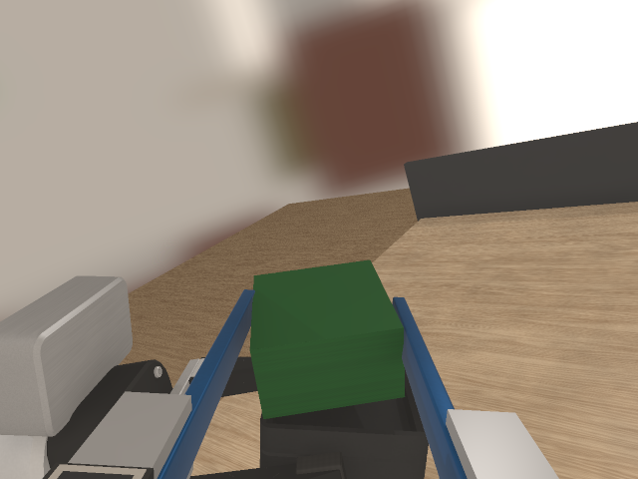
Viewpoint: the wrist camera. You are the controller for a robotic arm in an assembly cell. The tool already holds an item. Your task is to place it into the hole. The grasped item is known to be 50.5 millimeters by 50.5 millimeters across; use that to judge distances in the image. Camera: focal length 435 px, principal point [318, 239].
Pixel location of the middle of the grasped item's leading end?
[326, 361]
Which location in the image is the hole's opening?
[343, 381]
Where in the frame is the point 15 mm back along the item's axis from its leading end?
[322, 330]
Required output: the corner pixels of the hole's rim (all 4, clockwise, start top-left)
[286, 347], [396, 352], [417, 427], [272, 419]
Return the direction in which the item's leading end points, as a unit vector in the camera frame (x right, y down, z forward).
[0.09, 0.91, 0.41]
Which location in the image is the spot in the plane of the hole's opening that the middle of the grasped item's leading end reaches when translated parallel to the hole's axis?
[325, 379]
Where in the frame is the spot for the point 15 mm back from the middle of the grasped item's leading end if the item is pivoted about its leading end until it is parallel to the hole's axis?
[327, 327]
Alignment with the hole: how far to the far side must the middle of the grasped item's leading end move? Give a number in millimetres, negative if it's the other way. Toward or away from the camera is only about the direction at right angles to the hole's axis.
-0.5
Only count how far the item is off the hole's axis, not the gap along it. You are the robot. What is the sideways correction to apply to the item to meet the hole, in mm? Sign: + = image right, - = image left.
+7.4 mm
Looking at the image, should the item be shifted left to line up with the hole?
No
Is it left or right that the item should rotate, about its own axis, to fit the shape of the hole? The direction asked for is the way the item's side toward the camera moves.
Left
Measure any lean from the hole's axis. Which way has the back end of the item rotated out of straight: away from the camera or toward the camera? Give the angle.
Toward the camera, 10°
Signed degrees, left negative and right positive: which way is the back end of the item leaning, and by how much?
-7°
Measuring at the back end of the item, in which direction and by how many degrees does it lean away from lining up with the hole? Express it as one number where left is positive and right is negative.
+7°
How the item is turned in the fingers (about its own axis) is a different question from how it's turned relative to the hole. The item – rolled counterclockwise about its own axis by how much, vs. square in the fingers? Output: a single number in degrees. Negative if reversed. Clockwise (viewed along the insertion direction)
8
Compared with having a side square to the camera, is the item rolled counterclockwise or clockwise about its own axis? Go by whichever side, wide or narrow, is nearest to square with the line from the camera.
Counterclockwise
